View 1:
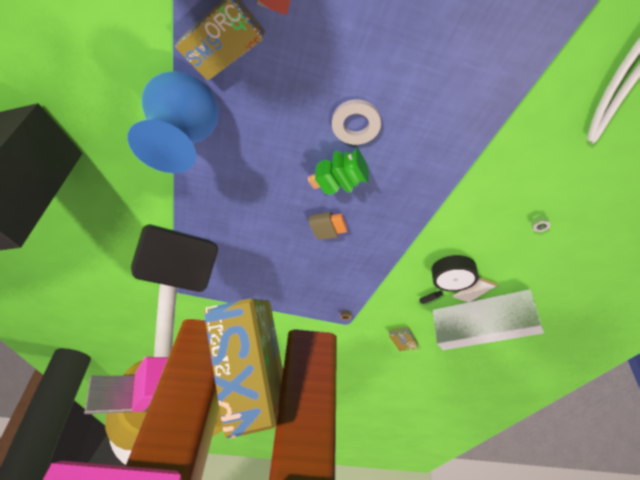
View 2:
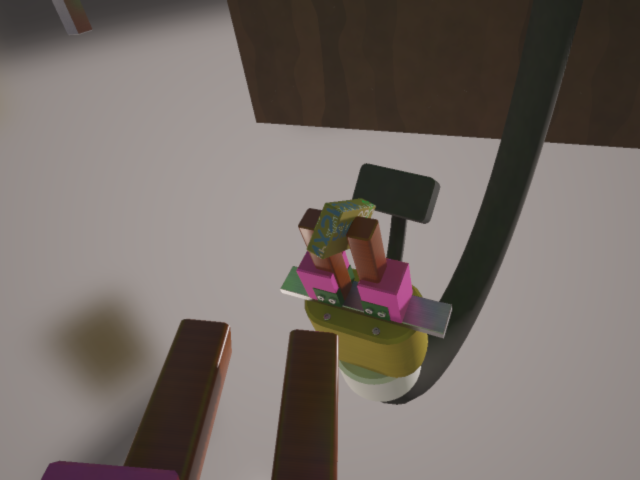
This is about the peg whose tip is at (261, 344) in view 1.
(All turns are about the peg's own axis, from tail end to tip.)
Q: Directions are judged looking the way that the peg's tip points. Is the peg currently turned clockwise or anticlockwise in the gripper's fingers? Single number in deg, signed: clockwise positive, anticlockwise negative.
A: -17

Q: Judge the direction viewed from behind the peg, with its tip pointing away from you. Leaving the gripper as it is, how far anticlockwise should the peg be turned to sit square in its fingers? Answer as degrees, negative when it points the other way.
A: -17

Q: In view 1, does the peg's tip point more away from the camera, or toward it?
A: Away

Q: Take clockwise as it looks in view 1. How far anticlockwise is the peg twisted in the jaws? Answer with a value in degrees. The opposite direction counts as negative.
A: 17

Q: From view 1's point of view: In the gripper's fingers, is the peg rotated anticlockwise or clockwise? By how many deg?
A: Anticlockwise, 17°
